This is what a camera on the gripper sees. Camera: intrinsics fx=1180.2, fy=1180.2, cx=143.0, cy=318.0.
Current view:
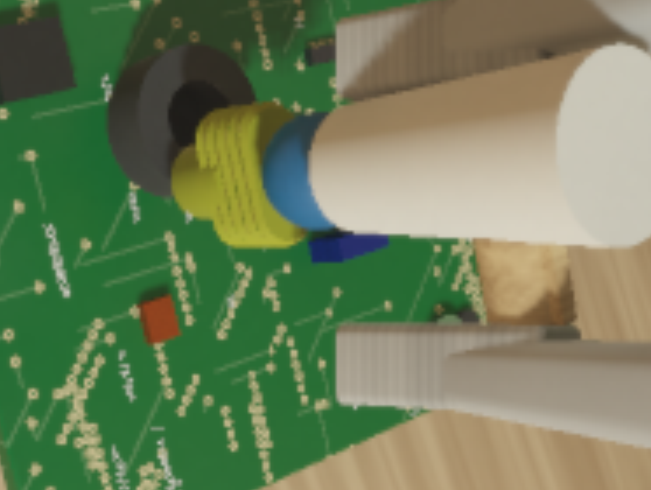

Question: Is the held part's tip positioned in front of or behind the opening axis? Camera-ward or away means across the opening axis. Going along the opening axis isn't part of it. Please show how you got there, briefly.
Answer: Leading end at (200, 180), opening at (201, 118)
Gap along the axis ≈ 2.4 mm
Pushed straight in, it lands at (189, 182)
Its miss has a component of 24.4 px toward the viewer
Scale that way ≈ 6.51 px/mm
Offset = 24.4 / 6.51 = 3.7 mm
=> In front

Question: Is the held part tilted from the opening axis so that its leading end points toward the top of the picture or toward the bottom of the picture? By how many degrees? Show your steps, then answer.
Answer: Leading end at (200, 180)
50 mm back along its center line: (525, 154)
If it were straight, that would be at (525, 124)
The difference has a component of 29.6 px toward the bottom of the picture
At about 11.44 px/mm, that's 29.6 / 11.44 = 2.6 mm
Its rear end leans asin(2.6 / 50) = 3° that way, so its leading end points toward the top of the picture
=> 3° up

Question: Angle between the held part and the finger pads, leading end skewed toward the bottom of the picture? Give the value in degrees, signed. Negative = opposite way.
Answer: -3
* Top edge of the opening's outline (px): (193, 79)
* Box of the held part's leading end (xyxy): [171, 144, 229, 216]
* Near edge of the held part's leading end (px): (171, 187)
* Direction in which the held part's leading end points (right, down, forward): [-0.53, -0.05, 0.85]
